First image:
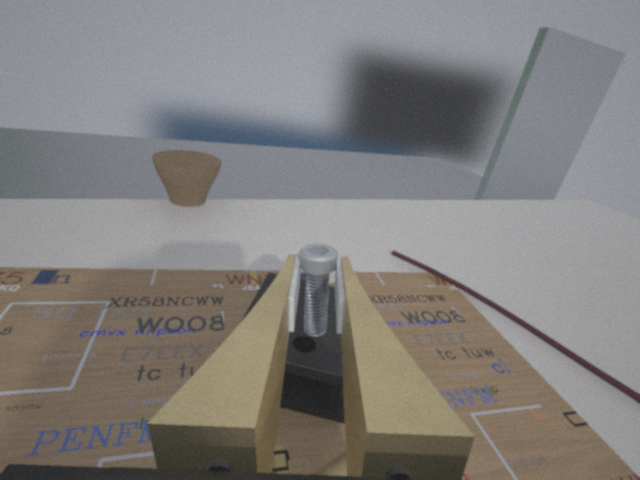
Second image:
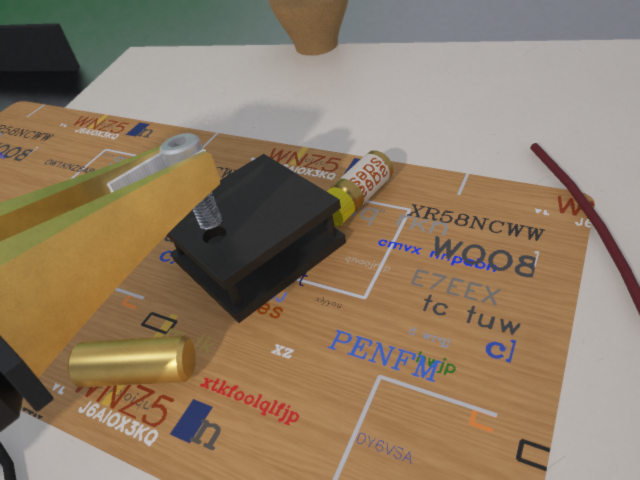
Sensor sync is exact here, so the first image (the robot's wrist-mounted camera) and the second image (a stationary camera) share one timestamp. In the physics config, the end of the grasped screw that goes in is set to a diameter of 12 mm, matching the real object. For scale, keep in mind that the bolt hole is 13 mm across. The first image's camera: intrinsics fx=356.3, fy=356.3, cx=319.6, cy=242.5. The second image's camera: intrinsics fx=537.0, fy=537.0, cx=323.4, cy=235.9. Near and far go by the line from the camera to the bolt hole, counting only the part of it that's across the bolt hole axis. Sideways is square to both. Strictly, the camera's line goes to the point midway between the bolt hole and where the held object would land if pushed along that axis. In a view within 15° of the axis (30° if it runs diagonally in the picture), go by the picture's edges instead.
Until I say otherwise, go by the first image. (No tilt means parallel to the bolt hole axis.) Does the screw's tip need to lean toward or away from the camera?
It needs to lean away from the camera.
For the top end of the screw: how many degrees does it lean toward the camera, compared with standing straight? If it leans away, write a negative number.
-2°
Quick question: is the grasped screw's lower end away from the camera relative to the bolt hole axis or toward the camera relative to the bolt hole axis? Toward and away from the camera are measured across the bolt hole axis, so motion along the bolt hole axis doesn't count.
Toward
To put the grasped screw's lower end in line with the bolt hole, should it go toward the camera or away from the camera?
Away
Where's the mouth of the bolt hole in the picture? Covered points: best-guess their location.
[304, 343]
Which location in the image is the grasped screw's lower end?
[315, 329]
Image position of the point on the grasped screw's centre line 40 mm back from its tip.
[318, 262]
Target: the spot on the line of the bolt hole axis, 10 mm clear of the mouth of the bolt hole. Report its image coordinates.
[307, 329]
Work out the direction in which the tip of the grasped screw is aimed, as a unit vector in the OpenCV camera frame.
[-0.04, 0.91, 0.41]
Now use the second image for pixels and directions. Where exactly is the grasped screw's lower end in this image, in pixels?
[211, 222]
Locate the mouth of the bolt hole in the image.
[214, 235]
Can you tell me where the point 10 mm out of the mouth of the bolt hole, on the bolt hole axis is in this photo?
[209, 221]
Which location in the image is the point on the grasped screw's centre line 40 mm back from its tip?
[183, 154]
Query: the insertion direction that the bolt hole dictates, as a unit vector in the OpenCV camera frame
[0.13, 0.71, 0.69]
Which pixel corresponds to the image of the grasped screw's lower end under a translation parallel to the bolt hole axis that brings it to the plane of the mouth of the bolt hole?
[217, 239]
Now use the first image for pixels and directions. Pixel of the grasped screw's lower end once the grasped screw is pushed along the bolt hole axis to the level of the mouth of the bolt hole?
[311, 346]
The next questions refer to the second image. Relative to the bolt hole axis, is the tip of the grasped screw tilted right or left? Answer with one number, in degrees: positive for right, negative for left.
1
